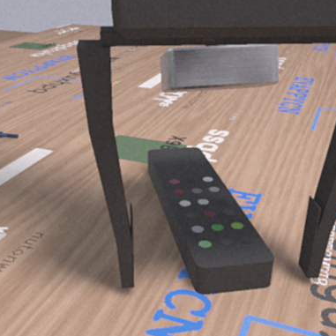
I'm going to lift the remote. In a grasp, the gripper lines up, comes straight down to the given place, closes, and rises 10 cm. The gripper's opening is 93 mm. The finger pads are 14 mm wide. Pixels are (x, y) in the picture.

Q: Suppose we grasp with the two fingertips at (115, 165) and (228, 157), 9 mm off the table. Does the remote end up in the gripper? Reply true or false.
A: true
